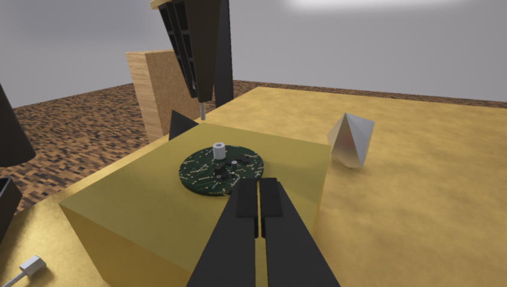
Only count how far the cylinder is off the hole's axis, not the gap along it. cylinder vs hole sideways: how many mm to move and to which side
12.1 mm, right

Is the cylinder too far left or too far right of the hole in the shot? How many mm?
Left, 12.1 mm

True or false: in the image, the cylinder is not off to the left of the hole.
False

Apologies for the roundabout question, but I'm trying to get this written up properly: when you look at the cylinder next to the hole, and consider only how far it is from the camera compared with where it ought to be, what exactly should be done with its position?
Move it closer to the camera

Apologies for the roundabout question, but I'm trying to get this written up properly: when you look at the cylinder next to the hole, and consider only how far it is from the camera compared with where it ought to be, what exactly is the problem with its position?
It's too far from the camera

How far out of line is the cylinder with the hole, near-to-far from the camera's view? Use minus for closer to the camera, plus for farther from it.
+23.5 mm
